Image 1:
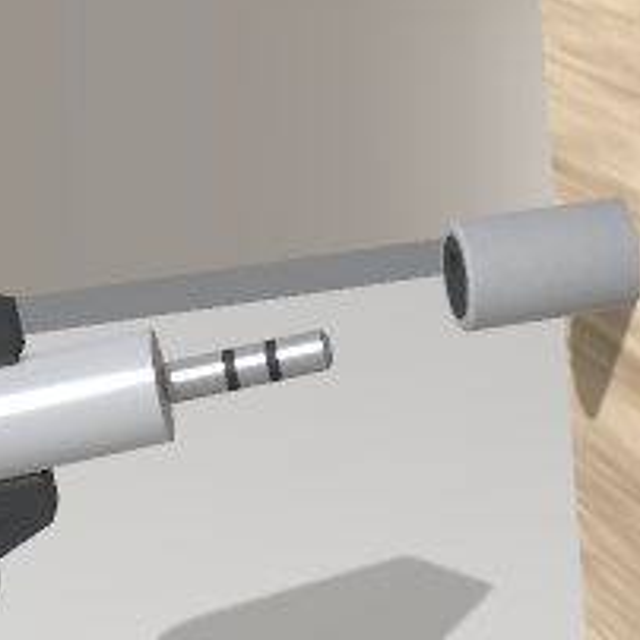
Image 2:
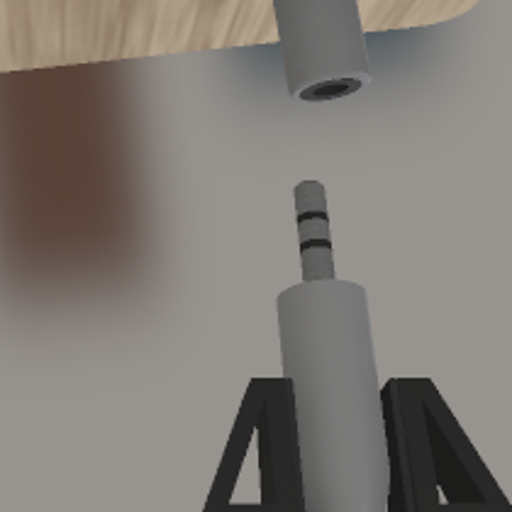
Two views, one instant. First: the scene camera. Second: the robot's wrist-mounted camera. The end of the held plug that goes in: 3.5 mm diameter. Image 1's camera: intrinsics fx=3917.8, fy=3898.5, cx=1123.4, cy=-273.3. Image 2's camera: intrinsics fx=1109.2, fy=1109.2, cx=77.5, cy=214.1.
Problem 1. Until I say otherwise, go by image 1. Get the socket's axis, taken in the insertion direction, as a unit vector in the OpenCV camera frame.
[0.91, -0.09, 0.41]

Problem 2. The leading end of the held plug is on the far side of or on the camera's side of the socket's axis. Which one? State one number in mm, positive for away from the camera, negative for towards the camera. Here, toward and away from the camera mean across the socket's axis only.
1.1

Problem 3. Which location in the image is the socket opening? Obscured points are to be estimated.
(455, 276)

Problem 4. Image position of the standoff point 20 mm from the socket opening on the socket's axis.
(220, 311)

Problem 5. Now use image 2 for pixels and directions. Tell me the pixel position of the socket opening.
(330, 89)

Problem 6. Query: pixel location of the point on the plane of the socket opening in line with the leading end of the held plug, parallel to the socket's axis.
(292, 93)

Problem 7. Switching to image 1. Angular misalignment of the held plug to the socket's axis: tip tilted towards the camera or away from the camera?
Towards

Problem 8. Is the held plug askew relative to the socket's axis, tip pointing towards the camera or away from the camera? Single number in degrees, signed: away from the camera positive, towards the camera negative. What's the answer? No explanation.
-16

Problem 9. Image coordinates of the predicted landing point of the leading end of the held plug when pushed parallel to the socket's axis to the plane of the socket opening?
(459, 328)

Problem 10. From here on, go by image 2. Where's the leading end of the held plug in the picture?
(308, 185)

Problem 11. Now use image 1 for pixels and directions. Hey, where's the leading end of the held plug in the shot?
(330, 348)

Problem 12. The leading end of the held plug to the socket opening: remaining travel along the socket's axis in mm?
11.1 mm

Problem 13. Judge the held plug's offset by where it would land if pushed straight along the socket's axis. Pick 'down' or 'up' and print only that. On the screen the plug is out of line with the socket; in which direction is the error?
down

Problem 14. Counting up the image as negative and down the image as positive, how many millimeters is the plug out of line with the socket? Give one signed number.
+4.4 mm

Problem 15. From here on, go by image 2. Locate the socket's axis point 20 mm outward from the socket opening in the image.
(361, 256)

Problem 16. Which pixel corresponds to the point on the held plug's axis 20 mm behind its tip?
(327, 349)

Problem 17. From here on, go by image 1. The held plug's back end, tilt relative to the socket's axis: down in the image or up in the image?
Down

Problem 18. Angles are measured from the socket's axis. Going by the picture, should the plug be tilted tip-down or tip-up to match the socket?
tip-down
